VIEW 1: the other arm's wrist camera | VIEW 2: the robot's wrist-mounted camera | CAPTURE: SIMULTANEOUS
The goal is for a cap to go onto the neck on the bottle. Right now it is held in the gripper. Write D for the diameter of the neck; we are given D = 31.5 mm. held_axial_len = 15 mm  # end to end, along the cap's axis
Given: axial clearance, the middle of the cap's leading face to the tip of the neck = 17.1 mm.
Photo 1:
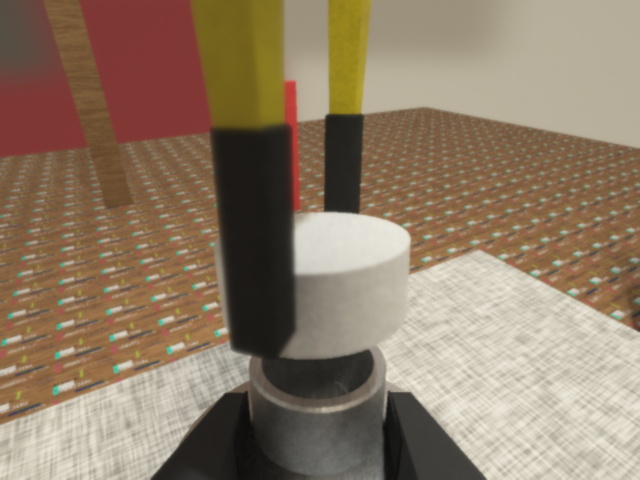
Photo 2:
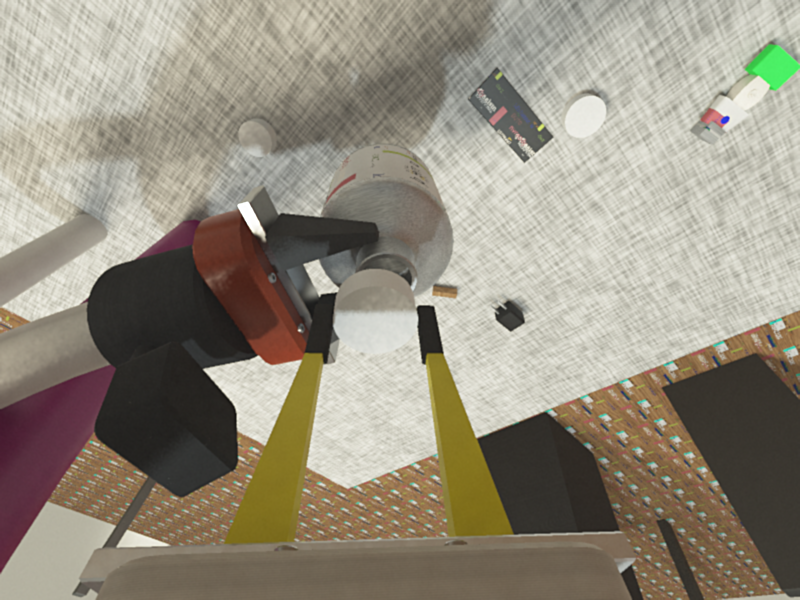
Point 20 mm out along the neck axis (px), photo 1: [317, 280]
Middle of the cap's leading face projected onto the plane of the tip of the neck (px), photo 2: [375, 282]
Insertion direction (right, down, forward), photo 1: [0.00, 0.94, 0.35]
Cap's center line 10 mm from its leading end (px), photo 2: [375, 315]
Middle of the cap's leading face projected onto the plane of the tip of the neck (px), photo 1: [315, 374]
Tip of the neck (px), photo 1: [317, 358]
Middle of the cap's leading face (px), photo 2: [375, 302]
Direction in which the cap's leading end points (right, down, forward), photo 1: [0.03, 0.94, 0.33]
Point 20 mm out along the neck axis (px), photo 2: [387, 304]
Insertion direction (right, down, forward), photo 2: [-0.05, -0.59, 0.81]
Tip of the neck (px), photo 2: [386, 280]
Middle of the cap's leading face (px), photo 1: [314, 305]
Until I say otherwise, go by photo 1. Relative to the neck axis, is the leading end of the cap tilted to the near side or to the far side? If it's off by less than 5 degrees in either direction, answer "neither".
neither
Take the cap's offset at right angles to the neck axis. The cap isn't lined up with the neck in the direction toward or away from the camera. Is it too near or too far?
Too near
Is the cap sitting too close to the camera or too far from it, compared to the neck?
Too close
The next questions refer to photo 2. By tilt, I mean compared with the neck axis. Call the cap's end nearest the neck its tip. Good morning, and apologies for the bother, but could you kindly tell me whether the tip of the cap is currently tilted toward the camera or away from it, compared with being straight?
Away
